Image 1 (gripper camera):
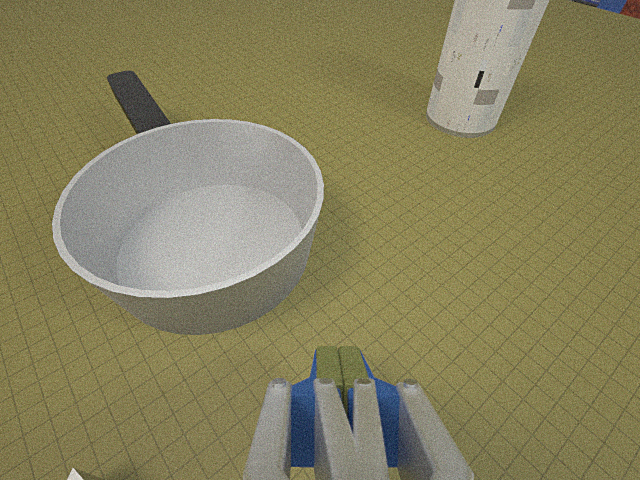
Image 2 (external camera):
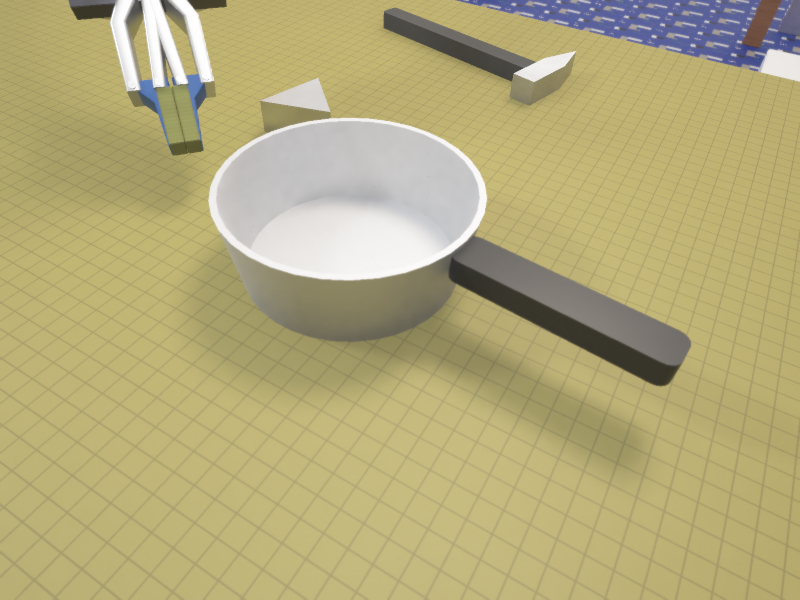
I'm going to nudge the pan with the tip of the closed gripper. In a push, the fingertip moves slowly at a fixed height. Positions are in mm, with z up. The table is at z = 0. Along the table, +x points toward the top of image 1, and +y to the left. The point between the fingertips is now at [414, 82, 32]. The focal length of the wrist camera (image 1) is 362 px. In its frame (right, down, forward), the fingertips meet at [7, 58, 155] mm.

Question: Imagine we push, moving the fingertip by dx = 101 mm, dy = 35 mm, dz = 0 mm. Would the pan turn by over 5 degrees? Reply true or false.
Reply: true
